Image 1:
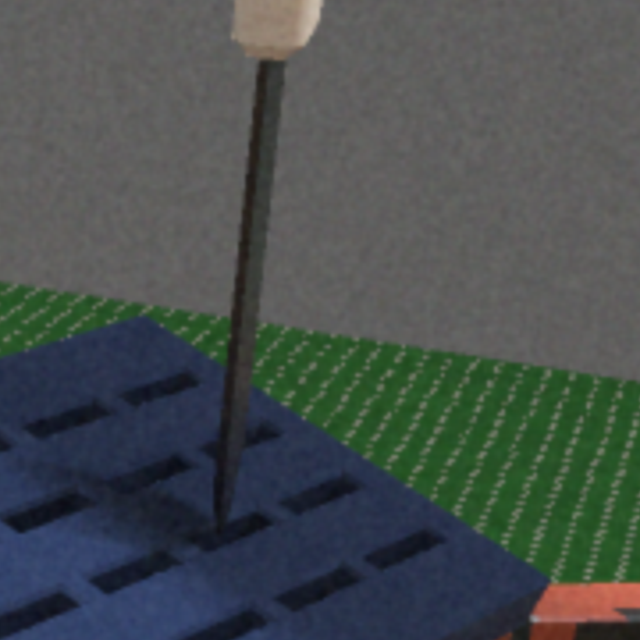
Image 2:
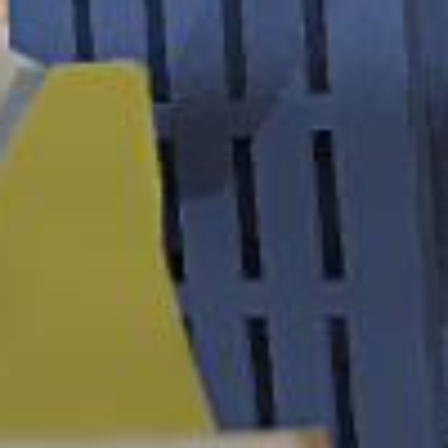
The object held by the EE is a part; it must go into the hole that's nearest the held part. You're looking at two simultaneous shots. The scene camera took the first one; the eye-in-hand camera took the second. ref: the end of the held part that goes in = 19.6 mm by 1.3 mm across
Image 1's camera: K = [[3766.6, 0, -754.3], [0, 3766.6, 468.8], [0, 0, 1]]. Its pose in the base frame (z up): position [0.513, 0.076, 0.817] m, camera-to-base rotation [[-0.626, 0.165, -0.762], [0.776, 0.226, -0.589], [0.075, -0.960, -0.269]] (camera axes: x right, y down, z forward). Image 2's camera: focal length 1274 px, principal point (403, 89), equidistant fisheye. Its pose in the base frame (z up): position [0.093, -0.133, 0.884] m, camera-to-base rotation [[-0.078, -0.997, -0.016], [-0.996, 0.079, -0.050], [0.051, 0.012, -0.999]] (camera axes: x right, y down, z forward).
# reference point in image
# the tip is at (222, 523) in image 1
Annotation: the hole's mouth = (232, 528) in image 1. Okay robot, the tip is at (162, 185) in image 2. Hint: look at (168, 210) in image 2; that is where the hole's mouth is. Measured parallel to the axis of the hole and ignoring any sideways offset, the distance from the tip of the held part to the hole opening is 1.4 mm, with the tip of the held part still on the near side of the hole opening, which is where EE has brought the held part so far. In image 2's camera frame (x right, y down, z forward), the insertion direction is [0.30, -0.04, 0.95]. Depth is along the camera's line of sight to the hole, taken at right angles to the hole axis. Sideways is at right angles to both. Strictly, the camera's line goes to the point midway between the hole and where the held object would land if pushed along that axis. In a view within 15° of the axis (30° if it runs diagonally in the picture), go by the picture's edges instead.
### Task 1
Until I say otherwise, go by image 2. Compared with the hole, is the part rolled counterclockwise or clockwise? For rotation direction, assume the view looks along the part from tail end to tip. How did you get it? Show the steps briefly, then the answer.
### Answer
Across its tip, its midline runs from (152, 160) to (172, 211)
Matched to the hole, that would run from (160, 158) to (163, 212)
So it's rolled about 19° counterclockwise
=> Counterclockwise
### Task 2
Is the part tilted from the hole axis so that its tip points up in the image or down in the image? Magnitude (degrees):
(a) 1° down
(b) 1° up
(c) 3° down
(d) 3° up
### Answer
c
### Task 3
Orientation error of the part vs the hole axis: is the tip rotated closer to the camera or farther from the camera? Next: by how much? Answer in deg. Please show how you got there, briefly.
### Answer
Tip at (162, 185)
10 mm back along its center line: (151, 184)
If it were straight, that would be at (129, 193)
The difference has a component of 21.3 px closer to the camera
At about 5.98 px/mm, that's 21.3 / 5.98 = 3.6 mm
Its tail end leans asin(3.6 / 10) = 21° that way, so its tip points farther from the camera
=> Farther, 21°
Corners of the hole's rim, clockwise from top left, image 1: (185, 536), (258, 506), (277, 520), (205, 550)
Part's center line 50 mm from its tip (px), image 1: (264, 137)
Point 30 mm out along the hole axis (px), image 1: (344, 328)
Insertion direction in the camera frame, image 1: [-0.34, 0.82, 0.46]
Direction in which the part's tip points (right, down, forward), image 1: [-0.01, 0.94, 0.35]
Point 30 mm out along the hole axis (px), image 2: (62, 238)
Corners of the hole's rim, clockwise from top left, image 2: (153, 141), (170, 140), (183, 279), (165, 279)
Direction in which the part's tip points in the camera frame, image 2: [-0.04, 0.10, 0.99]
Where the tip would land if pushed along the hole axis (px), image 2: (166, 184)
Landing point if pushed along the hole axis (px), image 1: (217, 533)
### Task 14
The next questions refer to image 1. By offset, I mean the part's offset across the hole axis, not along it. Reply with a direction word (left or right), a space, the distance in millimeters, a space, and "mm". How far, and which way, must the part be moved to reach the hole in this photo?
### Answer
right 1.3 mm
